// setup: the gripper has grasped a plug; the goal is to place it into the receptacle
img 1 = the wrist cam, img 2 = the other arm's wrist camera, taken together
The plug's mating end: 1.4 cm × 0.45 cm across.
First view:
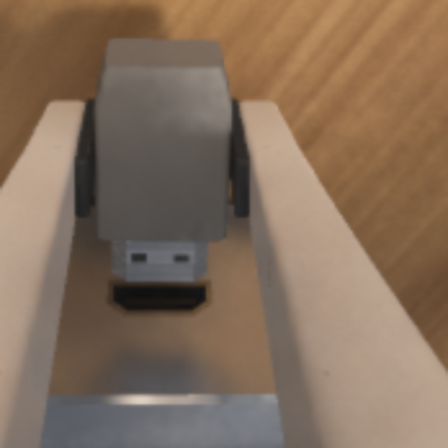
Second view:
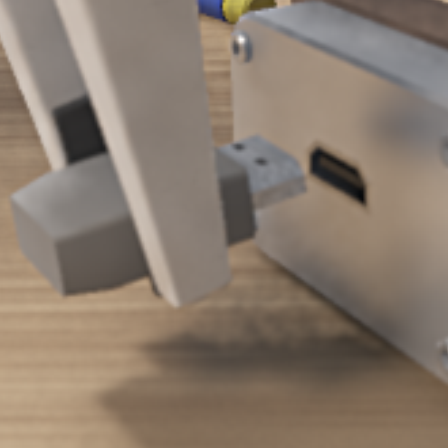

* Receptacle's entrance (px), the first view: (159, 298)
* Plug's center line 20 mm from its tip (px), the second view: (147, 205)
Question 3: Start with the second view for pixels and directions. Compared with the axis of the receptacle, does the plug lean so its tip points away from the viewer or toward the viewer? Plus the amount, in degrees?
3° toward
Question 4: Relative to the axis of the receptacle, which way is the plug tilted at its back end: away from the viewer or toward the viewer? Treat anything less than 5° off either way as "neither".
neither
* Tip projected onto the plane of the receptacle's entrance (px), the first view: (159, 320)
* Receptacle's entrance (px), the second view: (337, 173)
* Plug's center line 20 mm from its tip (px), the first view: (162, 154)
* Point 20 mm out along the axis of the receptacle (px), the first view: (160, 195)
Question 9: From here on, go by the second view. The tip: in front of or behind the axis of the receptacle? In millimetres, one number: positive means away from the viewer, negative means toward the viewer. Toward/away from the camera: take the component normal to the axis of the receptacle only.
-2.0
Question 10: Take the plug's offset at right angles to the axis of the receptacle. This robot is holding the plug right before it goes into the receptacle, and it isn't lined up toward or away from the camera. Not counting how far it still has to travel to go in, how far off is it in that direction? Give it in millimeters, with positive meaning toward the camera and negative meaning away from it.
+2.0 mm
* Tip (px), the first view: (159, 272)
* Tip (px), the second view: (279, 159)
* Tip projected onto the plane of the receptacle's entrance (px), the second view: (337, 145)
